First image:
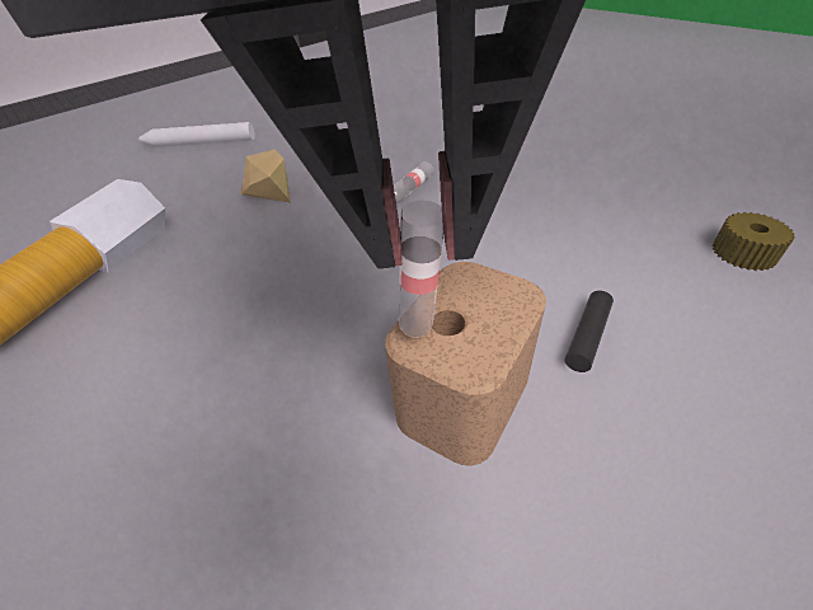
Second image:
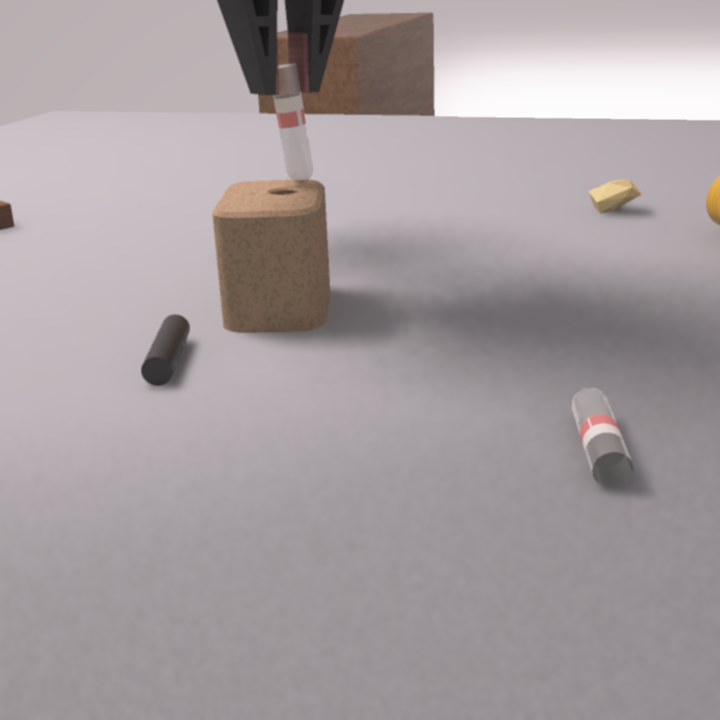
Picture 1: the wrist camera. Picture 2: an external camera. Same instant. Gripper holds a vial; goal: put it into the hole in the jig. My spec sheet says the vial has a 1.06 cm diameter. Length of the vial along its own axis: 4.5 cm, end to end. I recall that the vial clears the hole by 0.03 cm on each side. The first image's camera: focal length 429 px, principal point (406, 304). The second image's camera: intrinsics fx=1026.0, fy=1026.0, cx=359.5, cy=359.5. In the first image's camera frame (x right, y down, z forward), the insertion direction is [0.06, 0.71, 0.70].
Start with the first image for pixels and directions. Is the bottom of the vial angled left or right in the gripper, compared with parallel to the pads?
Left

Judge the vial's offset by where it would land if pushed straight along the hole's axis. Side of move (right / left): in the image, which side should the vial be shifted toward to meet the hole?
Right

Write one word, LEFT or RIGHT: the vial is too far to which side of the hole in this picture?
LEFT

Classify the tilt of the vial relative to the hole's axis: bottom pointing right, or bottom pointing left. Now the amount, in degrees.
5° left

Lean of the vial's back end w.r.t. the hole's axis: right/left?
Right

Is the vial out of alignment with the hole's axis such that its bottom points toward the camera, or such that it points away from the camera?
Away

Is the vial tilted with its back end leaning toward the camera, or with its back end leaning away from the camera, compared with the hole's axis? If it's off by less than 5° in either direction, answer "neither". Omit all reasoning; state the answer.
neither

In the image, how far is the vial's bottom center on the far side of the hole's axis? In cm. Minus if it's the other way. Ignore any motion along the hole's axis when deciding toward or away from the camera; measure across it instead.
-0.53
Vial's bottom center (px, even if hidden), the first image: (415, 331)
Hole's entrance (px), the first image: (447, 320)
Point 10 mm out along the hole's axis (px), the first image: (448, 298)
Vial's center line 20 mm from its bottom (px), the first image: (418, 286)
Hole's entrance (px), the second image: (283, 190)
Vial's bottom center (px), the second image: (301, 181)
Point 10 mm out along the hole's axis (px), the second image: (282, 165)
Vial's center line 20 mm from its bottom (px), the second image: (293, 131)
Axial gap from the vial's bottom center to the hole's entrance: 0.12 cm
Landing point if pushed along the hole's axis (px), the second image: (302, 184)
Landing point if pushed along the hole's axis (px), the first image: (415, 333)

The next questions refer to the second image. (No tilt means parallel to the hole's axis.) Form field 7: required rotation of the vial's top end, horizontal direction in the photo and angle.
Right, 6°

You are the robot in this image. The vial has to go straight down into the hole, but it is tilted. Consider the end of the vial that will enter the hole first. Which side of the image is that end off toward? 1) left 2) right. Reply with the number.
2

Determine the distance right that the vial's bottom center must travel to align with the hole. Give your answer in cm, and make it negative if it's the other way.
-0.73
